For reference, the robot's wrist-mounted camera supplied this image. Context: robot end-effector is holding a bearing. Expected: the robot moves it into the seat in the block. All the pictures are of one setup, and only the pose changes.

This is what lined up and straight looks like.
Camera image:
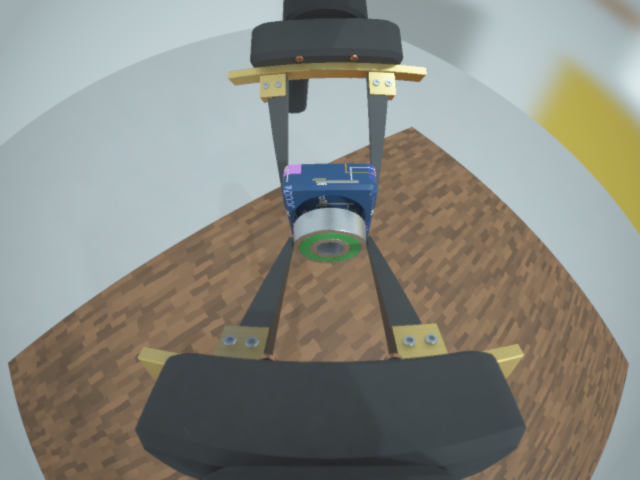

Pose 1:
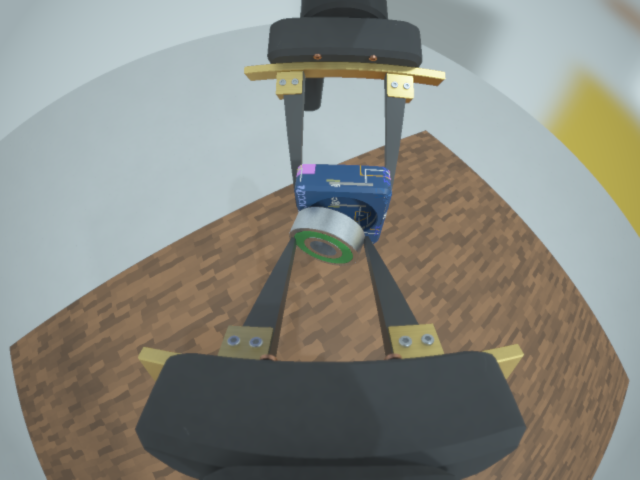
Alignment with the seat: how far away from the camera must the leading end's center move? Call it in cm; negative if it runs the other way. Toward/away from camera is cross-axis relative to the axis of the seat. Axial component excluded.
-0.10
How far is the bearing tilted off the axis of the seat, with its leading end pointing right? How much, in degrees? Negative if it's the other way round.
16
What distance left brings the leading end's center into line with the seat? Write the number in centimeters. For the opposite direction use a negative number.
-0.64
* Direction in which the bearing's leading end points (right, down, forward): [0.33, -0.84, 0.43]

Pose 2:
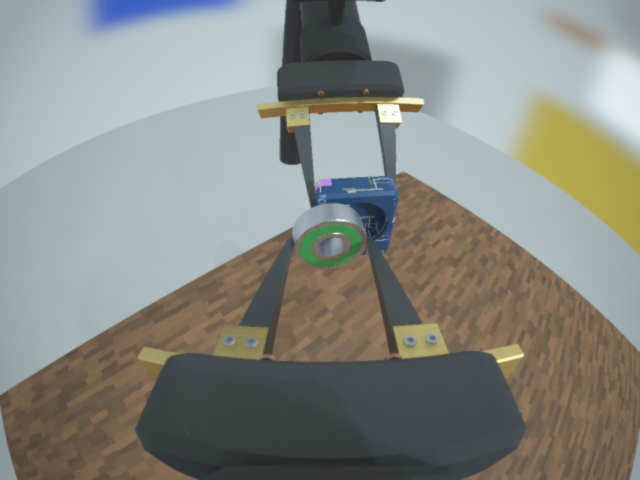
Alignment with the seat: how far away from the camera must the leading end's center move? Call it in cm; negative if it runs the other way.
1.59
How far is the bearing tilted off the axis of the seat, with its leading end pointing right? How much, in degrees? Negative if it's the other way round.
-4
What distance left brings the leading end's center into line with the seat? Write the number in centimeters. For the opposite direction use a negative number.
-1.85
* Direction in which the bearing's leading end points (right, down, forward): [-0.13, -0.73, 0.67]

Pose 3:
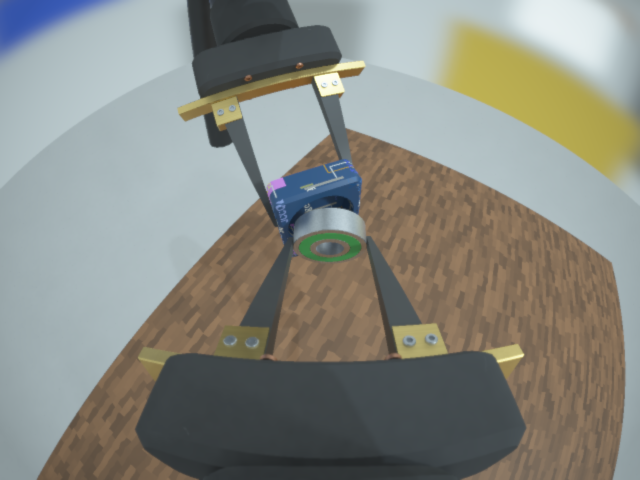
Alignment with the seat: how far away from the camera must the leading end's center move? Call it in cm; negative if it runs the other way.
0.15
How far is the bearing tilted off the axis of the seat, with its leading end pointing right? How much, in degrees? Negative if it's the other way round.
22
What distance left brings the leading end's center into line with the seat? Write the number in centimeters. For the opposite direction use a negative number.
0.24
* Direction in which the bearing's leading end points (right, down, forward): [0.01, -0.88, 0.48]

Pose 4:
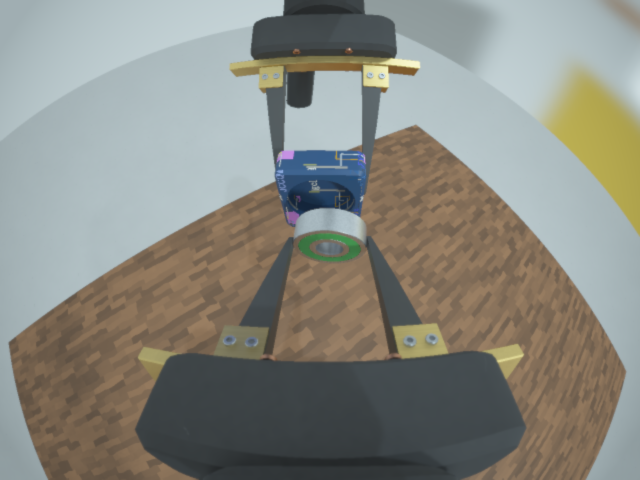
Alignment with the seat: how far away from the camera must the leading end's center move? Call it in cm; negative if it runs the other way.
0.05
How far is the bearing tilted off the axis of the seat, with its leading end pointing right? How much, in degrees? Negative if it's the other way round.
2
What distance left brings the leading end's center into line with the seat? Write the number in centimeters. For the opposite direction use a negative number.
0.72
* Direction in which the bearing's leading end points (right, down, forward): [0.09, -0.88, 0.47]

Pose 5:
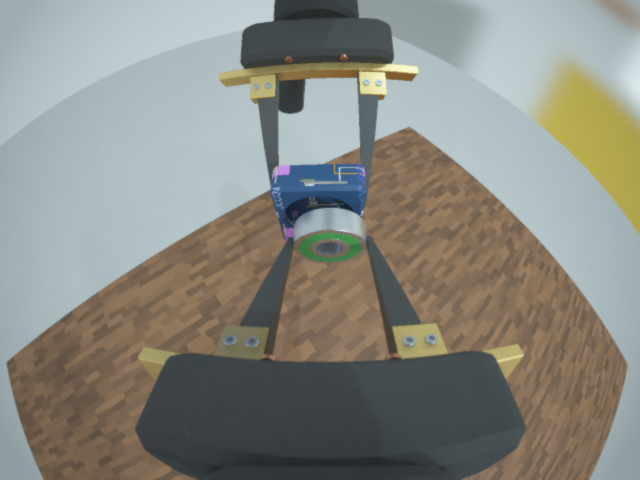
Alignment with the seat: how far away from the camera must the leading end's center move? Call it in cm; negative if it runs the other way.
-0.03
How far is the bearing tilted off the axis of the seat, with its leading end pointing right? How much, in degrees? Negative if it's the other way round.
0
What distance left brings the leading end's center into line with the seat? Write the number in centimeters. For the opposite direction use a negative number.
0.64
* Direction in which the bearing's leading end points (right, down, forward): [0.01, -0.88, 0.48]

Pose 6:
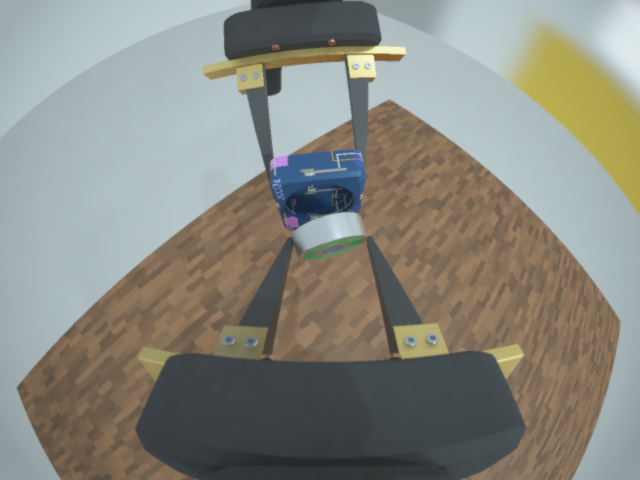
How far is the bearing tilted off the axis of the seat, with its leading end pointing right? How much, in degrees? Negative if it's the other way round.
-9
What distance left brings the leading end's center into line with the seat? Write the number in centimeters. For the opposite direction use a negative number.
0.24
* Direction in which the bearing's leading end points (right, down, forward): [-0.27, -0.93, 0.25]

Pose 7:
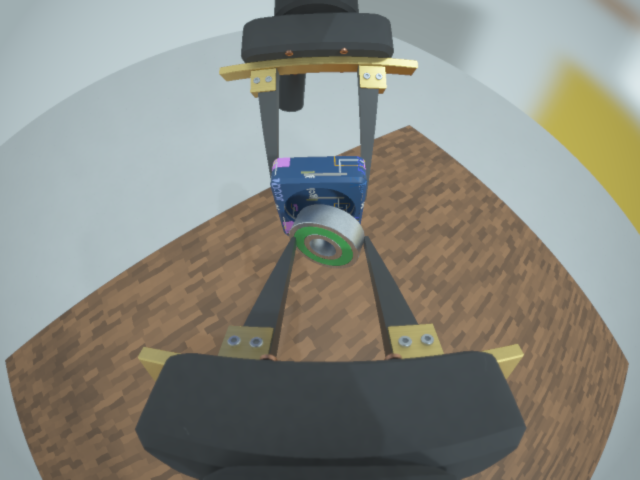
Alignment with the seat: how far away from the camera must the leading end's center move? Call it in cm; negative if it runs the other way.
-0.44
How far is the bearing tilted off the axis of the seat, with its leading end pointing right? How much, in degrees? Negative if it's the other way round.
19
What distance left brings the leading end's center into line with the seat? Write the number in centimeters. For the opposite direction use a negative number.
0.66
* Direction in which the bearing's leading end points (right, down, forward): [0.34, -0.77, 0.54]
